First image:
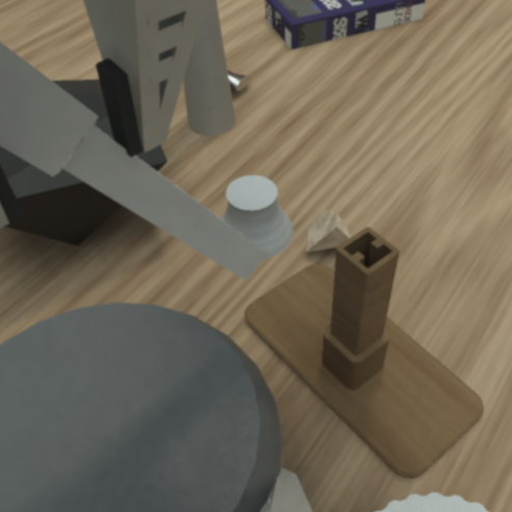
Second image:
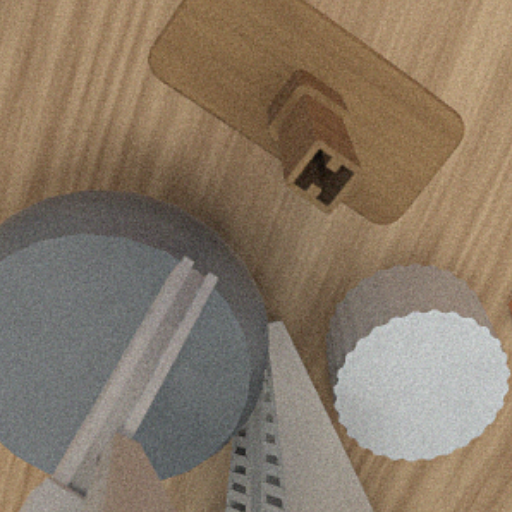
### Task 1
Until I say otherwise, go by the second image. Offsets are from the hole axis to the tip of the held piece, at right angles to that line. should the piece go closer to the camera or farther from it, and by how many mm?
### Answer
closer to the camera, 15.9 mm
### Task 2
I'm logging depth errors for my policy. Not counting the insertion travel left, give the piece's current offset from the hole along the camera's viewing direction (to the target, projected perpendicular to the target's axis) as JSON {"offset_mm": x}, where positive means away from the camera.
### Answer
{"offset_mm": 15.9}
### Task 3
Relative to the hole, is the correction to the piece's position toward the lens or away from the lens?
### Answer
Toward the lens
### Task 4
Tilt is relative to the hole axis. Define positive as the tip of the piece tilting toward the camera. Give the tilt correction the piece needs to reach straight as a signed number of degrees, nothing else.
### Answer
-23.3
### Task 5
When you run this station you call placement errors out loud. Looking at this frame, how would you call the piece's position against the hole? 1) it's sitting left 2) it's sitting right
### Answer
1
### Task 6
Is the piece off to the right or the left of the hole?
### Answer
It's off to the left.
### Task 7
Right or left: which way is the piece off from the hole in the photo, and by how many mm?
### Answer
Left, 26.0 mm
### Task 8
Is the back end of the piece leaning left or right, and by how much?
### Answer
Left, 22.1°
